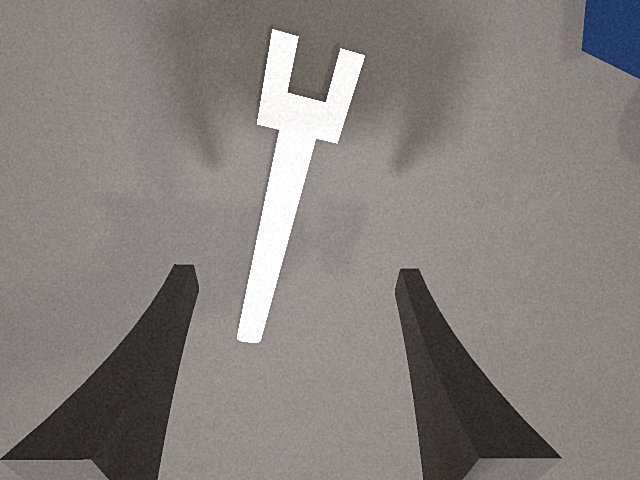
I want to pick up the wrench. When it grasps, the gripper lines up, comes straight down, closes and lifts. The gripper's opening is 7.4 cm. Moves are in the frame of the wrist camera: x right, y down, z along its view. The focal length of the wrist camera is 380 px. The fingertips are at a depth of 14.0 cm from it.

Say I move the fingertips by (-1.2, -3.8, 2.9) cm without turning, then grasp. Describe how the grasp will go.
It's held firmly, and lifts cleanly.

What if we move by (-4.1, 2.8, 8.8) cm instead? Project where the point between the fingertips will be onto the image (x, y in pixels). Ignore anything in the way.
(238, 309)

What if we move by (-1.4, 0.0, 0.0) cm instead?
(259, 277)

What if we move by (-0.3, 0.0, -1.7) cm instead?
(285, 283)

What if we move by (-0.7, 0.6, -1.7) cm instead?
(273, 302)

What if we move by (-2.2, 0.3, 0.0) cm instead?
(238, 285)

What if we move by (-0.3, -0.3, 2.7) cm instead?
(294, 264)

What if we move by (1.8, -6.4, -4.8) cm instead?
(359, 33)

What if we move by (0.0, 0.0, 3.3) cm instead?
(302, 270)
